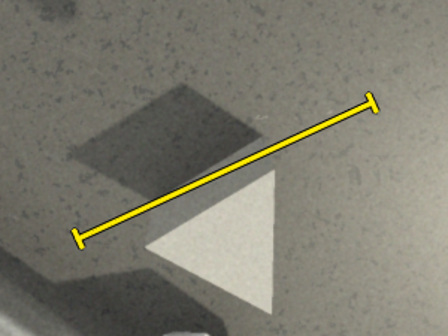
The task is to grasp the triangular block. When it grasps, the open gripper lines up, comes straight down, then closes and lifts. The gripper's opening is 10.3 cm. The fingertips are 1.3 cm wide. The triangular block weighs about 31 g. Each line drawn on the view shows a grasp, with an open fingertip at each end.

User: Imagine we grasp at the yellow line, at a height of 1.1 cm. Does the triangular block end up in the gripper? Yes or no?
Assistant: Yes
